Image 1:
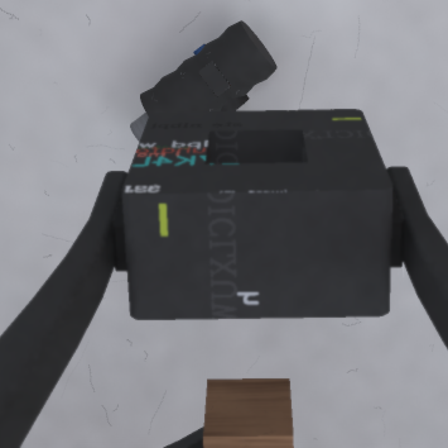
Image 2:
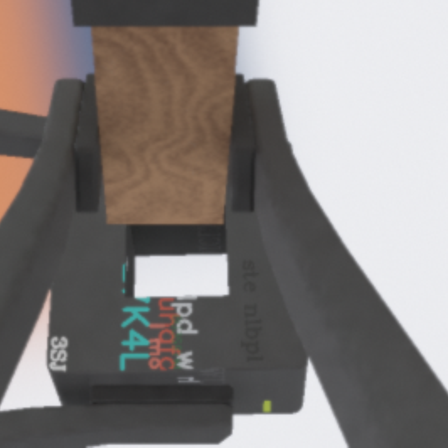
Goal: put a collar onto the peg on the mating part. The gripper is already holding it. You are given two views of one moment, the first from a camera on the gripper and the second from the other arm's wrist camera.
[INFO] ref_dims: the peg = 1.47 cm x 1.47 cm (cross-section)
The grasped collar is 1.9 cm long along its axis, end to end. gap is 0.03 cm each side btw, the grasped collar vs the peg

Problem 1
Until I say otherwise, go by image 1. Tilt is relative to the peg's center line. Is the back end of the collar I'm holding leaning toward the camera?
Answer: No.
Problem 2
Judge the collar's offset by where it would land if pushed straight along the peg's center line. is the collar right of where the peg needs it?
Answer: yes
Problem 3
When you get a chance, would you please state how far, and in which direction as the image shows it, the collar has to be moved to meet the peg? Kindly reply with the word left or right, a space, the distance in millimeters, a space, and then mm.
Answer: left 2 mm
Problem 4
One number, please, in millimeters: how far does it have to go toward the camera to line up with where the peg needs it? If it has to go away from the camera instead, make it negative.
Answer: +2 mm
